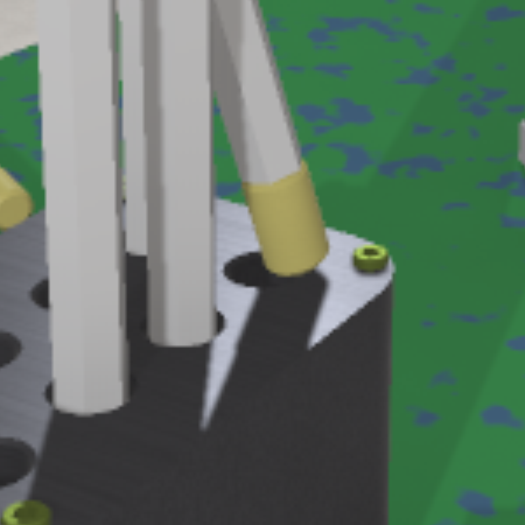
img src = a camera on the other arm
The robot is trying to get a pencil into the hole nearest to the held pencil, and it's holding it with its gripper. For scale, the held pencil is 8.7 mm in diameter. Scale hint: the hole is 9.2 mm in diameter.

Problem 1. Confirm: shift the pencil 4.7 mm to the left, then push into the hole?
Not yet. Swing the pencil's top 14° to the right and 3° away from the viewer, pivoting on its lower end. Then make that move, and slide it straight in.
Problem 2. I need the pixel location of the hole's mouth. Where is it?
(263, 269)
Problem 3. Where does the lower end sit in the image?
(299, 261)
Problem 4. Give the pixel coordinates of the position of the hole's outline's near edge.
(263, 285)
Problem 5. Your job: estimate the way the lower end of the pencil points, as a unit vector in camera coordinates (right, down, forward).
[0.17, 0.90, 0.41]
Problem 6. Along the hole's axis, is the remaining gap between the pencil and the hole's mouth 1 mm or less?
yes
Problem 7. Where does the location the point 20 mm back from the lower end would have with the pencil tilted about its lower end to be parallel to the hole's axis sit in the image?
(300, 122)
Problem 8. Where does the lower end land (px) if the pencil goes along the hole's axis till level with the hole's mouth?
(299, 268)
